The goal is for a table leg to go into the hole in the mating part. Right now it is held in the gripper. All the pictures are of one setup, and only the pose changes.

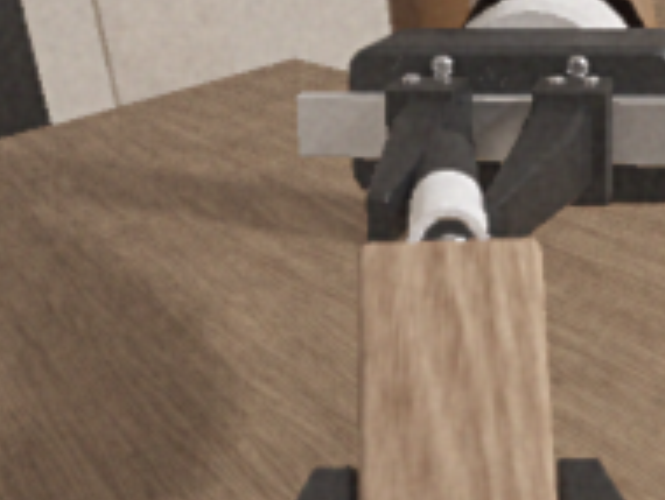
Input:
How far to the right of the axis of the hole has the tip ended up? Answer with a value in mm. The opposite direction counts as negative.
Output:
+0.1
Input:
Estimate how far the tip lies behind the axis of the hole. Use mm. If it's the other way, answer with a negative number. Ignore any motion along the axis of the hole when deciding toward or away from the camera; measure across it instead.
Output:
-2.8
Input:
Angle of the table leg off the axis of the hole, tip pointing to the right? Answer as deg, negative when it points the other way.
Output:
0

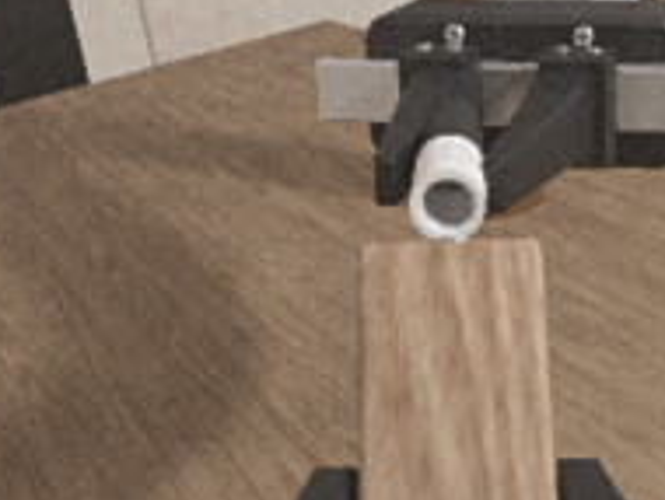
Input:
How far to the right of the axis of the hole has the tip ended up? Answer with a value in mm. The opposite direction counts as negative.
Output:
+0.9
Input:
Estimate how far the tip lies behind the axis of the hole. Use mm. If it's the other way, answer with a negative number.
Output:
-1.2
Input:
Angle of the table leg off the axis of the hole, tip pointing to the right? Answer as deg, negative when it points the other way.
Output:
-2

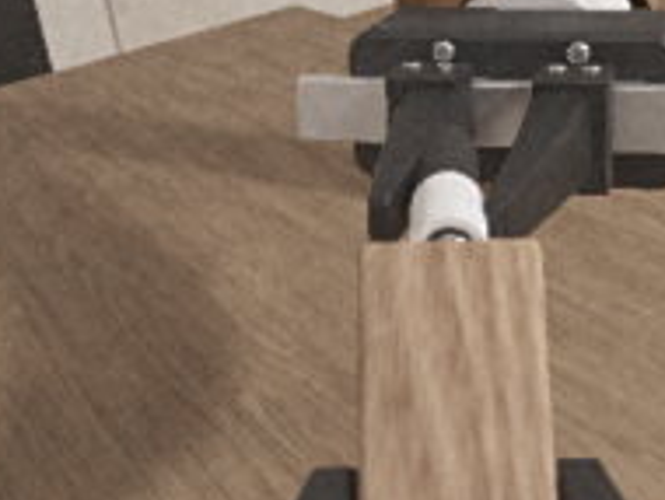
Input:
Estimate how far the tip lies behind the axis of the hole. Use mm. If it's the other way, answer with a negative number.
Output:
-5.3
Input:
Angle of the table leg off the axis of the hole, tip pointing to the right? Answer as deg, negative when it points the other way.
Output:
0

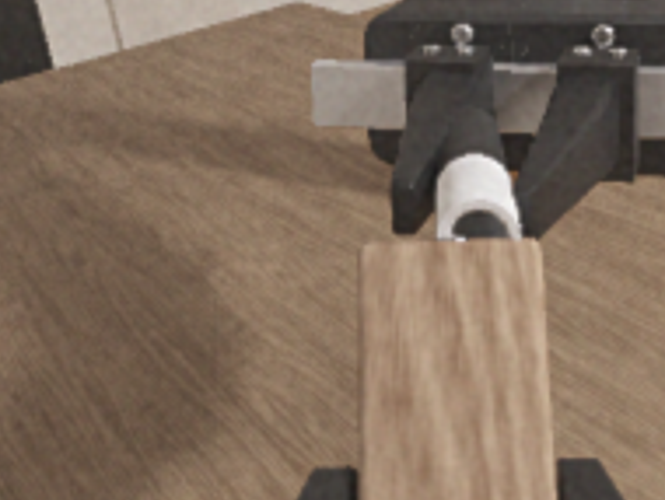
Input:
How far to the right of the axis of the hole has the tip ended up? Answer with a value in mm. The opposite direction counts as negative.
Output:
-4.7
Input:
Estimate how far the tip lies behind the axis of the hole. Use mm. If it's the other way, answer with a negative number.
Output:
0.0
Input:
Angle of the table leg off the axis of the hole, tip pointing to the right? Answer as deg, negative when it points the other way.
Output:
0

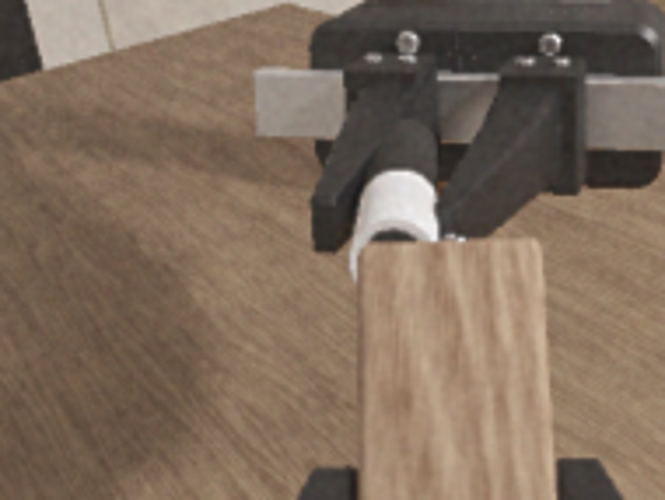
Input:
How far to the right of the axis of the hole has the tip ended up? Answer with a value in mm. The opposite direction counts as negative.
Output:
+8.5
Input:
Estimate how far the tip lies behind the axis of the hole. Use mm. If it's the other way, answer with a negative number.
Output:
-0.8
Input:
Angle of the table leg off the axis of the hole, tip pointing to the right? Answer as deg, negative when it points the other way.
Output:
0
